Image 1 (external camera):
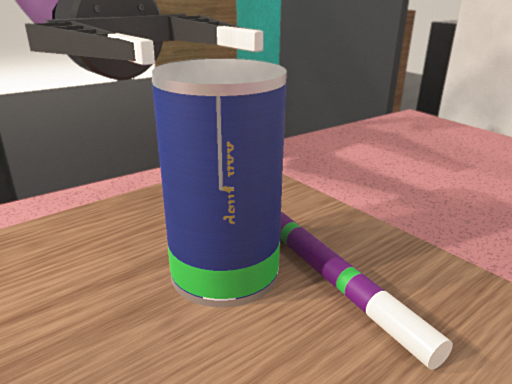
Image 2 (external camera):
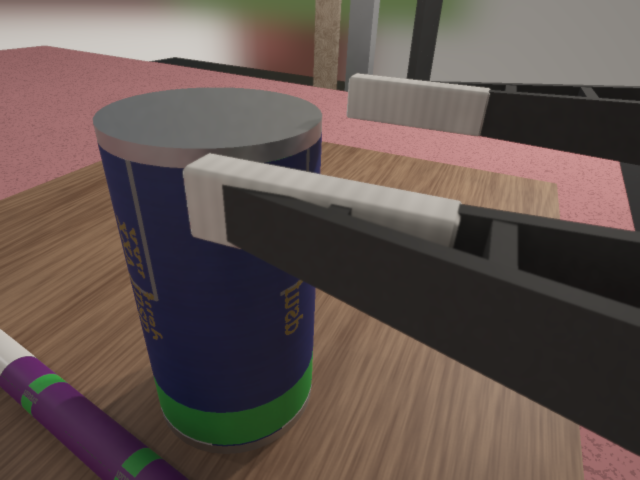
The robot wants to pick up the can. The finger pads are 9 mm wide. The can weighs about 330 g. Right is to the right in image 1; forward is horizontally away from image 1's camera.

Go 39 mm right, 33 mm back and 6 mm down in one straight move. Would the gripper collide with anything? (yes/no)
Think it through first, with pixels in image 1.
Path of the gripper's tip: [208, 46] to [278, 67]
Height above the table: 127 mm to 122 mm
After 9 mm, a finger hits the can at [164, 65].
Answer: yes
